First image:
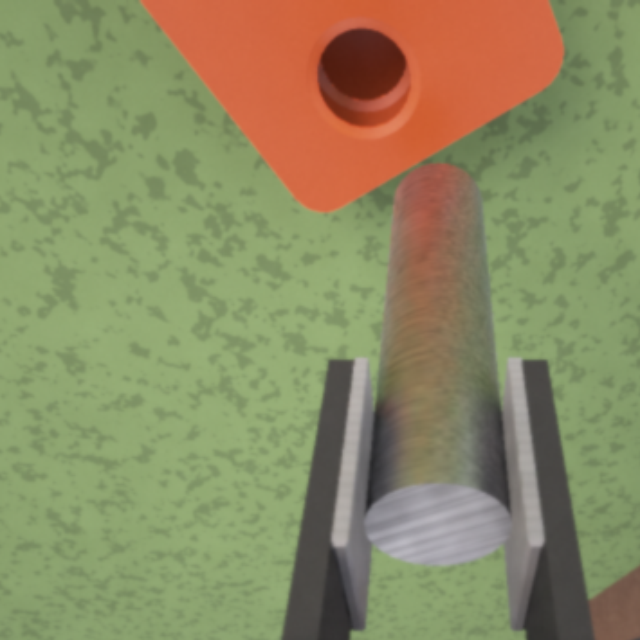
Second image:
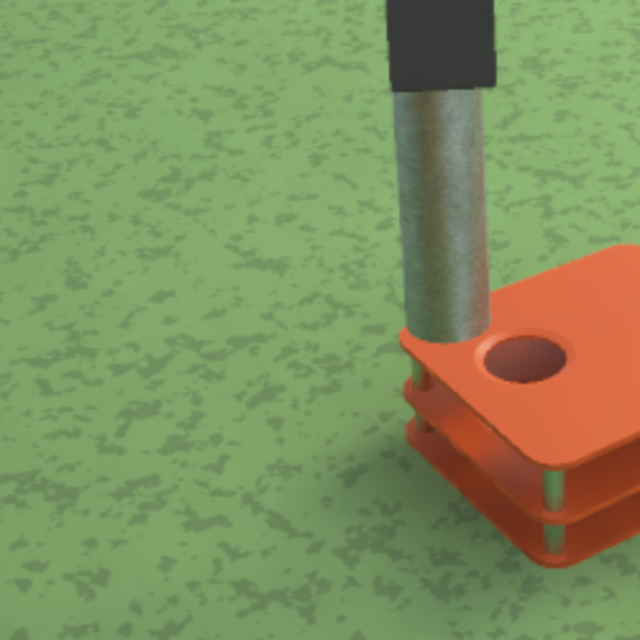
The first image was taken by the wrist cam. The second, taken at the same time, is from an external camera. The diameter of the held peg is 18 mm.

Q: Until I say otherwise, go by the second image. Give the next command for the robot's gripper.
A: Swing the held peg's rear end 5 degrees to the near side, pivoting on its leading end. Shift the held peg 0.0165 m right and 0.0141 m to the far side. Then push it straight in.
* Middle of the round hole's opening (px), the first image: [364, 82]
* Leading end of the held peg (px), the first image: [438, 206]
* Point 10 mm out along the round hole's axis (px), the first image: [365, 102]
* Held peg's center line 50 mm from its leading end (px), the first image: [438, 374]
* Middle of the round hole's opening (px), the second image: [525, 355]
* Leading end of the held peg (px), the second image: [448, 323]
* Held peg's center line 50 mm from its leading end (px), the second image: [437, 106]
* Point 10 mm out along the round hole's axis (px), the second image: [524, 319]
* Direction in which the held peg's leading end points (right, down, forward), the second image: [-0.02, 0.91, 0.41]
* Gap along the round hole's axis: 0.0192 m
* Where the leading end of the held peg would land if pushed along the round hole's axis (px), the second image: [452, 396]
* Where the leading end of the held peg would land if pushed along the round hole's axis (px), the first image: [430, 162]
